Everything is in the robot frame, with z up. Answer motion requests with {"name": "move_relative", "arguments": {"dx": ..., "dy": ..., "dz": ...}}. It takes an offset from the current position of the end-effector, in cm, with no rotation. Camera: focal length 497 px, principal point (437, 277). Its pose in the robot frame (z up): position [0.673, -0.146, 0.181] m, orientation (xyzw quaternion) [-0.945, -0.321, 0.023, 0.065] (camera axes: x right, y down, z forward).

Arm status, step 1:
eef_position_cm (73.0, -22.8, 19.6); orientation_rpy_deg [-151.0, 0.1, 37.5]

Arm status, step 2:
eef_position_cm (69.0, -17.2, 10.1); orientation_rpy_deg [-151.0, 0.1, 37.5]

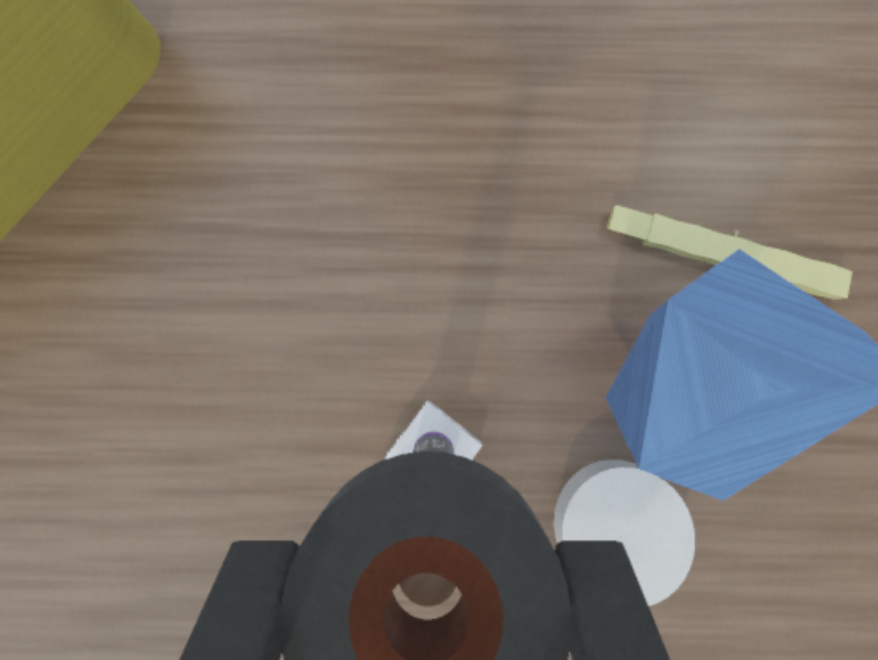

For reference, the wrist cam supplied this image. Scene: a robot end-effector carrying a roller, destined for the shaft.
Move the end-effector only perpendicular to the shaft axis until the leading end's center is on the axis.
{"name": "move_relative", "arguments": {"dx": 0.0, "dy": 0.0, "dz": 0.0}}

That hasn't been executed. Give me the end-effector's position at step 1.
(73.0, -22.8, 19.6)

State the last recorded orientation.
[-151.0, 0.1, 37.5]

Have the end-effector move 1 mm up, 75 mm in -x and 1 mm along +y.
{"name": "move_relative", "arguments": {"dx": -7.5, "dy": 0.1, "dz": 0.1}}
